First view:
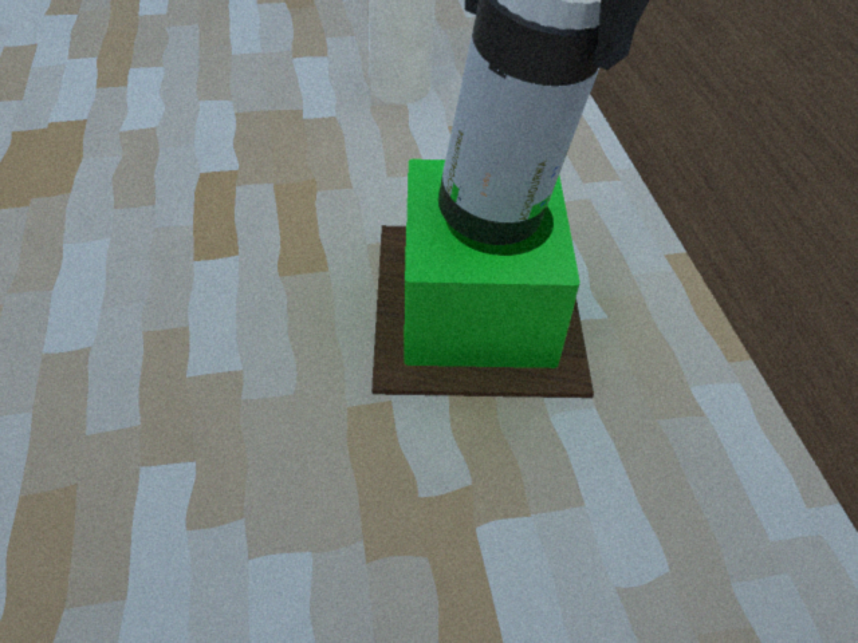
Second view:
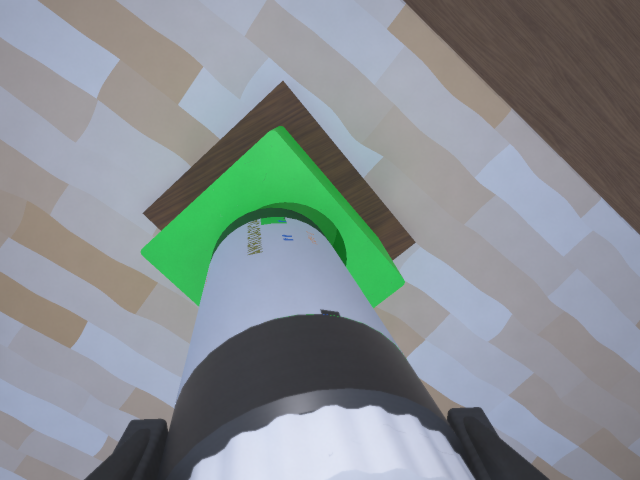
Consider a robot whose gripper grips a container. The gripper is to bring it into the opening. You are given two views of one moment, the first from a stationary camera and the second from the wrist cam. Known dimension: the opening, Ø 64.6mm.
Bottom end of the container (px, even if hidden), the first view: (489, 207)
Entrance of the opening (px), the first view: (499, 217)
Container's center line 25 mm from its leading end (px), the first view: (498, 176)
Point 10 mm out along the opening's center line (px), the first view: (501, 204)
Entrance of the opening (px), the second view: (287, 260)
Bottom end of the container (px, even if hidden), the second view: (273, 264)
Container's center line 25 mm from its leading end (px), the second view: (276, 284)
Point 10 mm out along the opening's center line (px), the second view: (286, 268)
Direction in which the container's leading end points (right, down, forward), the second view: [-0.18, -0.31, 0.93]
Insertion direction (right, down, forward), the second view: [-0.05, -0.32, 0.95]
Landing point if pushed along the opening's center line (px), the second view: (273, 261)
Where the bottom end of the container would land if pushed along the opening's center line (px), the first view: (489, 212)
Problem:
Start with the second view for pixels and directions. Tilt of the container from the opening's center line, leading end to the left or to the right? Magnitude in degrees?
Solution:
8 degrees left
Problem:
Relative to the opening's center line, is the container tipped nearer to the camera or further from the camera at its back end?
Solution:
Nearer
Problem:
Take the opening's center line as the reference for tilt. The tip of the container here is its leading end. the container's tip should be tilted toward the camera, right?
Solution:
yes
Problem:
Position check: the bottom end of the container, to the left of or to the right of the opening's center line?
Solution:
Left
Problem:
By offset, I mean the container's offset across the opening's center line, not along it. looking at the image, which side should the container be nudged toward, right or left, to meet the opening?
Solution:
right
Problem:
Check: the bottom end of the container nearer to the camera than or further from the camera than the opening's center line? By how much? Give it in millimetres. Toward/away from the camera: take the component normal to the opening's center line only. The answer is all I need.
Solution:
2 mm further
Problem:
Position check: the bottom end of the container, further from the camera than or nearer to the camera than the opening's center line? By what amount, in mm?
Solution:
2 mm further
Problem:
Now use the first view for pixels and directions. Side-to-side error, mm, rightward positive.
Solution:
-6 mm
